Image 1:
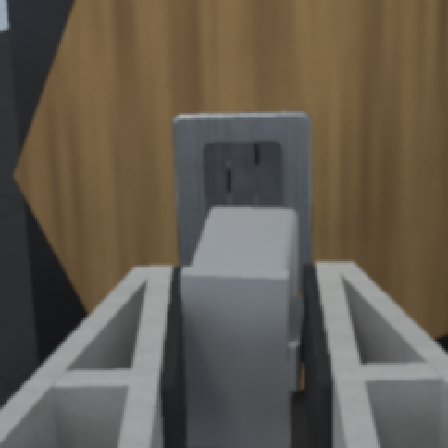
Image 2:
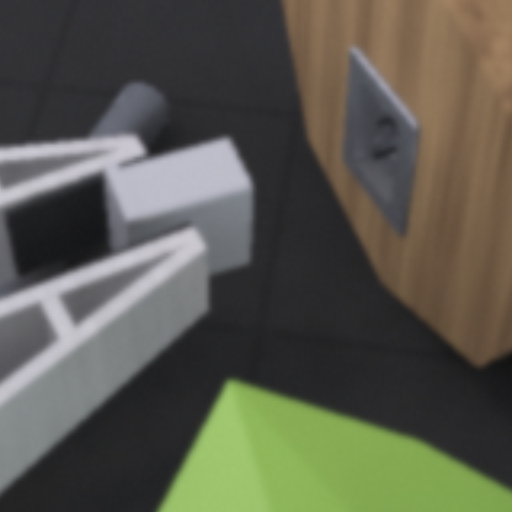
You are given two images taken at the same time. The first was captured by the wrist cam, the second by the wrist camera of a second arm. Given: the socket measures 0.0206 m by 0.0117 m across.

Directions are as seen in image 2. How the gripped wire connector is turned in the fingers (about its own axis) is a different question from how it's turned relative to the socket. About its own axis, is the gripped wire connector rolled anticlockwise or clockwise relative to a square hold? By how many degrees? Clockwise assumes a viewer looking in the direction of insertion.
0 degrees

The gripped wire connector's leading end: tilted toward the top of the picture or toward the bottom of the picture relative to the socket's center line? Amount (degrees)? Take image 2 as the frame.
Down, 6 degrees

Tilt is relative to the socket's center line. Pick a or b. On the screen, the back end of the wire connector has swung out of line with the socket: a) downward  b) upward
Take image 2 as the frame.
b

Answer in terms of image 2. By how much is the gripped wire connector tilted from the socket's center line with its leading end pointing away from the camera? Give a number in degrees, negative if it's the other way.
-3

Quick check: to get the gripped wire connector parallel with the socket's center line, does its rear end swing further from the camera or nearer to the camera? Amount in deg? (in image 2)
Nearer, 3 degrees

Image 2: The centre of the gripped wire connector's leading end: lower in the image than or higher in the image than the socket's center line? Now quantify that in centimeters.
0.00 cm

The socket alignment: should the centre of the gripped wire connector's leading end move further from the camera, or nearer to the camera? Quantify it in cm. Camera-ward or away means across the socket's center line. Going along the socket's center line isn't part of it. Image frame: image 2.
Further, 0.20 cm

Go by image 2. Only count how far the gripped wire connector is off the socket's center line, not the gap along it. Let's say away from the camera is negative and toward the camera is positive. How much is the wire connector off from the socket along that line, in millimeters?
+2.0 mm
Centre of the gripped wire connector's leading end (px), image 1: (254, 279)
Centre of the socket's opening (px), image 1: (243, 206)
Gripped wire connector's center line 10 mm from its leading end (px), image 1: (245, 319)
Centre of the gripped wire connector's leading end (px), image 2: (240, 201)
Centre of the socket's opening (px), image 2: (375, 144)
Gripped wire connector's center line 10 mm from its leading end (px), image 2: (179, 218)
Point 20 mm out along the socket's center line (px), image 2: (268, 189)
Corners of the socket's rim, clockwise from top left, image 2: (360, 78), (399, 126), (390, 208), (353, 161)
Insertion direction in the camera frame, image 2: [0.89, -0.35, 0.29]
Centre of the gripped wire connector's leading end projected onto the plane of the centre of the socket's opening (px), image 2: (380, 142)
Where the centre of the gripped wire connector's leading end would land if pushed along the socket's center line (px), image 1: (251, 195)

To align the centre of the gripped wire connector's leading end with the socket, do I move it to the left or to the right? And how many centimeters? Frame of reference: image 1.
Left, 0.12 cm

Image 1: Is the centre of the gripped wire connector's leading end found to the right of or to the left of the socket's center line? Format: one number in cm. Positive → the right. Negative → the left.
0.12
